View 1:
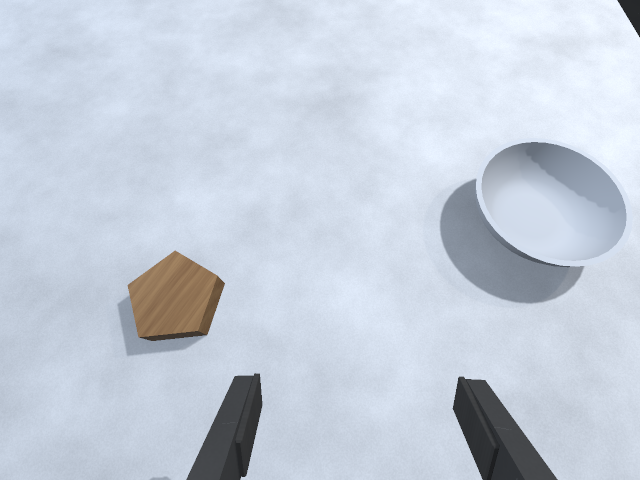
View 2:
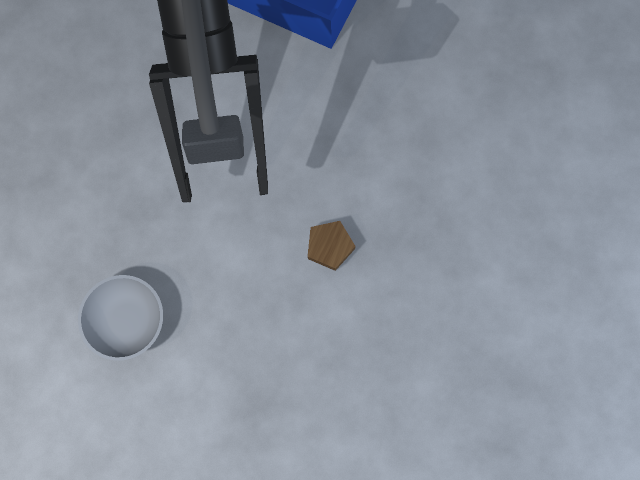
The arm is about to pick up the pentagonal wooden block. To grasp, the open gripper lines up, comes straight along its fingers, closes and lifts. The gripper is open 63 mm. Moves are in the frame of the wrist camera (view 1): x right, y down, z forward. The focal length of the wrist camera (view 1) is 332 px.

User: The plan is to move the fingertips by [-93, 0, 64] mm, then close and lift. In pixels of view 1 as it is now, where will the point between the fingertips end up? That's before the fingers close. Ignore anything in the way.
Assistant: [165, 333]

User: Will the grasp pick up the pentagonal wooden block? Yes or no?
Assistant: Yes

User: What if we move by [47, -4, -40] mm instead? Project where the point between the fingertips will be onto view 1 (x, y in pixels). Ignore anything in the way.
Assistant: [609, 459]

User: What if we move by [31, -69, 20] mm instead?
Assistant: [433, 188]
